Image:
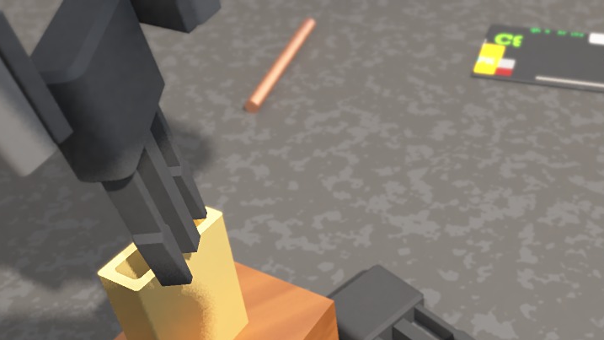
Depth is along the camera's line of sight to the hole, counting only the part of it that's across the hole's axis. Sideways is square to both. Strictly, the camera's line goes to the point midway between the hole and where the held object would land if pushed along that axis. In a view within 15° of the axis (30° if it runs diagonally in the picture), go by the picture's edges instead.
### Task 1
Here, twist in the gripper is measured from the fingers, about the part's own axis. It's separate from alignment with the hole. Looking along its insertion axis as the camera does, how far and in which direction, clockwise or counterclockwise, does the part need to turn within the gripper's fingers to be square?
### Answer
It needs to turn 28° clockwise in the fingers.
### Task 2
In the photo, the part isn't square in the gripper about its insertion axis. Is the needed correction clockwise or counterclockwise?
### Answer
Clockwise
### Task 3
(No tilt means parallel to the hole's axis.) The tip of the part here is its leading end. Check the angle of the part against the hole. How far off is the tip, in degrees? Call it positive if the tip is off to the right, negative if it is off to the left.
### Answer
+7°
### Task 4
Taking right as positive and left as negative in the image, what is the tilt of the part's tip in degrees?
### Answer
7°
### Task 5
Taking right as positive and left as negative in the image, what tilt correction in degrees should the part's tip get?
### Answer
-7°
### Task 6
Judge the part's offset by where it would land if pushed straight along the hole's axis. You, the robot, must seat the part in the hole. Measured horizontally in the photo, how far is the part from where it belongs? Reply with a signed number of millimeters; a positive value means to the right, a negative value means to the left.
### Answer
+3.3 mm
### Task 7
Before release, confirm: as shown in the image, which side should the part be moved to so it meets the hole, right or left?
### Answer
Left
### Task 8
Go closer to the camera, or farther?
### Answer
Farther.
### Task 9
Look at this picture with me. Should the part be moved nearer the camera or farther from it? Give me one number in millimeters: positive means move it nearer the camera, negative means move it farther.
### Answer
-6.6 mm
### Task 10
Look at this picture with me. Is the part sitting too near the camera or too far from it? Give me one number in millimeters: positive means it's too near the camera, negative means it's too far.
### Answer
+6.6 mm
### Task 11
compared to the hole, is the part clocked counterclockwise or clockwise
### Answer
counterclockwise
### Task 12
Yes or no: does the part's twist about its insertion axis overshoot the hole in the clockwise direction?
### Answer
No
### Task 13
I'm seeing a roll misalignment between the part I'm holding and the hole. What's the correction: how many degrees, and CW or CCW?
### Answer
29° CW
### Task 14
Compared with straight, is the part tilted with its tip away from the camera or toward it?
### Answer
It's tilted with its tip away from the camera.
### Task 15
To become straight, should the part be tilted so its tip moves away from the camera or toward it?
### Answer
It should be tilted so its tip moves toward the camera.
